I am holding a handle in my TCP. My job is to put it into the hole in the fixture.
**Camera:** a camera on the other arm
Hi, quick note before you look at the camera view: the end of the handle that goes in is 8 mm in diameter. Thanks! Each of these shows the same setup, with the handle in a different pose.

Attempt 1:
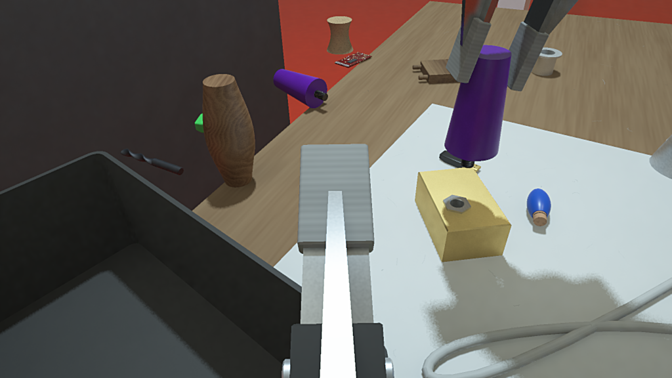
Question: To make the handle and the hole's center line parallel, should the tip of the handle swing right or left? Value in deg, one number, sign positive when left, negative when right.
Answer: 0
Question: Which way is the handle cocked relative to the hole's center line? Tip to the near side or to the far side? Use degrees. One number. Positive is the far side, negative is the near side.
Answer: 0
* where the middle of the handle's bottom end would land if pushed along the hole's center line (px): (460,199)
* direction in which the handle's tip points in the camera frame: [0.02, 0.79, 0.61]

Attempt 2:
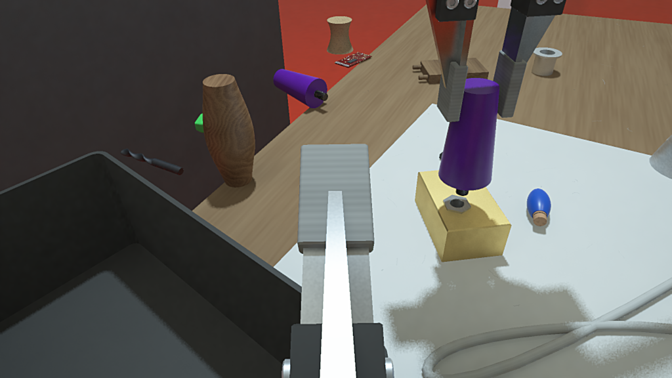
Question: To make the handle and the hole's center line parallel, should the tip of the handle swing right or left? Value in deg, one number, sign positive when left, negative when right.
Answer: +2
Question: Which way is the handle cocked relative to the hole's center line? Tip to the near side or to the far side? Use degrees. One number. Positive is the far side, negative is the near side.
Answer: 0
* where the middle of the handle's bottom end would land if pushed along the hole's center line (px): (459,206)
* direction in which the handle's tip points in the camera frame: [0.05, 0.80, 0.59]

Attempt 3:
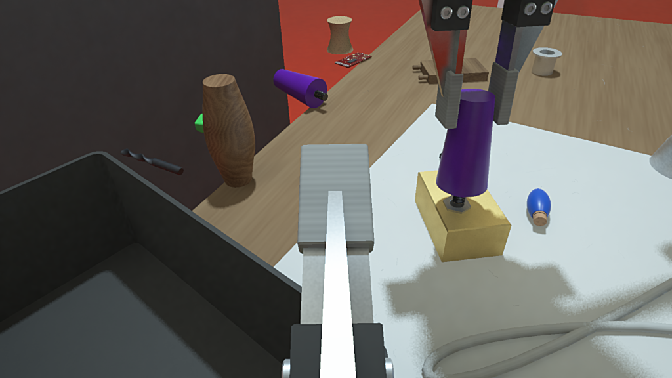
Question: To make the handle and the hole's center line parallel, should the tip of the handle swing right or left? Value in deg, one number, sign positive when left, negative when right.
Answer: +2
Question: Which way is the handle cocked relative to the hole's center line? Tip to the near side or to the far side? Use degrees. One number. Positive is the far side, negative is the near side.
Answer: -5
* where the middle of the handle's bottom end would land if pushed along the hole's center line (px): (457,204)
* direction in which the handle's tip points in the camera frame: [0.03, 0.84, 0.54]

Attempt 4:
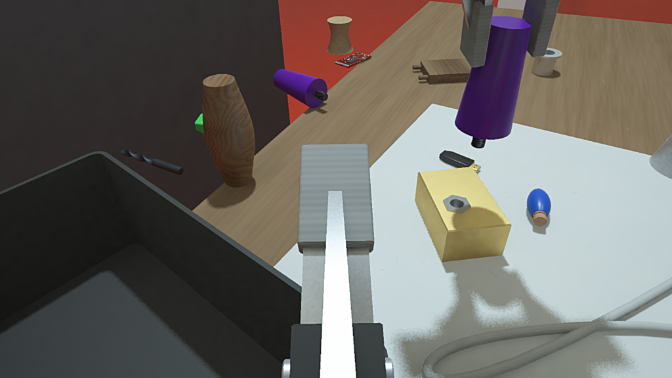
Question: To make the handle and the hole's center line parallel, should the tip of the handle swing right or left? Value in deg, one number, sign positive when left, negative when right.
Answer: -2
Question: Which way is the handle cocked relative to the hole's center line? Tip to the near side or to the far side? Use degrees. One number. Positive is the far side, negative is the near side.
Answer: -1
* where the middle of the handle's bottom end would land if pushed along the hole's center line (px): (465,201)
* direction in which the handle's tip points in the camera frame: [-0.02, 0.79, 0.61]

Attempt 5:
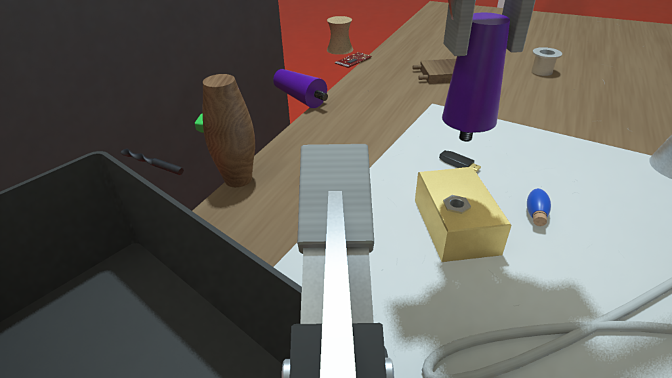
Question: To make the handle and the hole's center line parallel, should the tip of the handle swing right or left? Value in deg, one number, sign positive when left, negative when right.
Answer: 0
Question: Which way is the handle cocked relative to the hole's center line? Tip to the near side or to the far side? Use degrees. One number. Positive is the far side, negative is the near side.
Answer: 0
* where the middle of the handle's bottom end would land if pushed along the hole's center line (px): (455,193)
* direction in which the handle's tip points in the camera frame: [0.02, 0.79, 0.61]

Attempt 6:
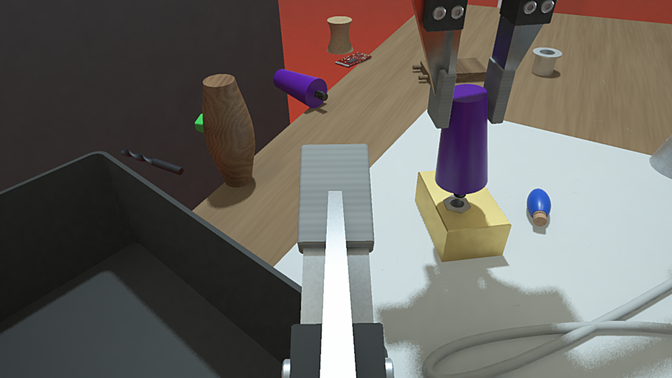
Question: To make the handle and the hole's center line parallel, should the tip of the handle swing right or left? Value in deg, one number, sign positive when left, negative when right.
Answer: +6
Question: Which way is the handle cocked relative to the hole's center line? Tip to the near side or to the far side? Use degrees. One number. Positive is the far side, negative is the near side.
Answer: +3
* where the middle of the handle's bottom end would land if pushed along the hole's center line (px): (457,204)
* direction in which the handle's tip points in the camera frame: [0.13, 0.77, 0.62]
